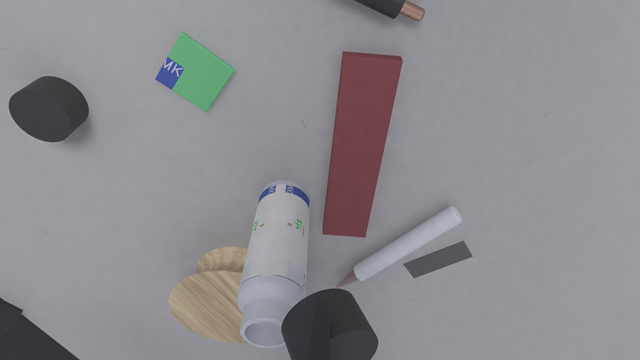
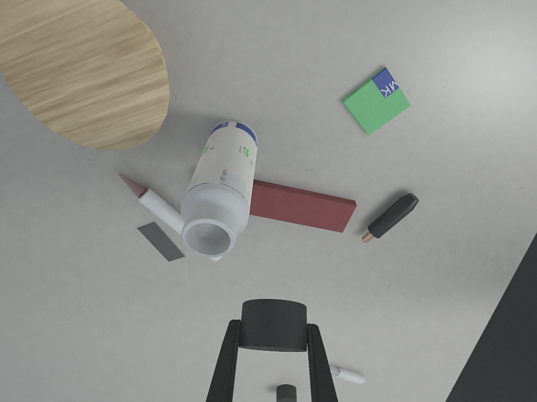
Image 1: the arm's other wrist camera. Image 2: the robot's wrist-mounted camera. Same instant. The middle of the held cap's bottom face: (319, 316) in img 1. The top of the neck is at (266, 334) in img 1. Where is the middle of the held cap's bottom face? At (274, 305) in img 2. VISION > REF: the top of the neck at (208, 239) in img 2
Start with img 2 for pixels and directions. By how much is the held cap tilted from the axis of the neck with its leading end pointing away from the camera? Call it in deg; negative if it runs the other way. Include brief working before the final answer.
If it were straight, the held cap would be seen about 57° from end-on
It's seen about 80° from end-on
Its rear end leans 80 - 57 = 23° away from the camera, so its leading end points towards the camera
Final answer: -23
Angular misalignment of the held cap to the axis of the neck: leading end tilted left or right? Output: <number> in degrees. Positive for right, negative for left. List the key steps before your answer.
Leading end at (274, 305)
10 mm back along its center line: (273, 330)
If it were straight, that would be at (274, 327)
The difference has a component of 0.5 px right
At about 2.44 px/mm, that's 0.5 / 2.44 = 0.2 mm
Its rear end leans asin(0.2 / 10) = 1° that way, so its leading end points left
Final answer: -1
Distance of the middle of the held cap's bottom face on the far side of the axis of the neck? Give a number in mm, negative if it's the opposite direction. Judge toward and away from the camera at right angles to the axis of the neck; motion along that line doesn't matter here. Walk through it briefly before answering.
Img 2: leading end at (274, 305), neck at (208, 239)
Img 1: leading end at (319, 316), neck at (266, 334)
Let g be the gap along the axis, d the offset away from img 2's camera, and s the offset to the right in img 2
s ≈ 30.9 mm
In img 2 it looks 20.8 mm out along the axis: 0.72 g + 0.68 d - 0.12 s = 20.8
In img 1 it looks 17.1 mm across the axis (right is positive): 0.98 d - 0.18 s = 17.1
Solving: g = 12.2 mm, d = 23.1 mm
Final answer: 23.1
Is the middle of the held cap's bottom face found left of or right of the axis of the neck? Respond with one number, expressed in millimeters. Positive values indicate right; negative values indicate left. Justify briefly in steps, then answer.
Leading end at (274, 305), neck at (208, 239)
Gap along the axis ≈ 12.0 mm
Pushed straight on, it lands at (274, 282)
Its miss has a component of 71.2 px right
Scale that way ≈ 2.3 px/mm
Offset = 71.2 / 2.3 = 31.0 mm
Final answer: 31.0
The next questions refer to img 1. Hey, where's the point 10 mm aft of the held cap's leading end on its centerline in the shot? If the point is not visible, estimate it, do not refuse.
(330, 341)
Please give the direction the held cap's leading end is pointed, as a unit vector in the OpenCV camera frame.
[-0.38, -0.53, 0.76]
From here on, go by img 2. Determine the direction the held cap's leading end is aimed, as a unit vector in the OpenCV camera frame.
[0.06, -0.87, 0.49]
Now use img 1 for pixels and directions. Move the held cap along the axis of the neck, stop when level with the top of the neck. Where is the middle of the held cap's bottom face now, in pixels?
(319, 288)
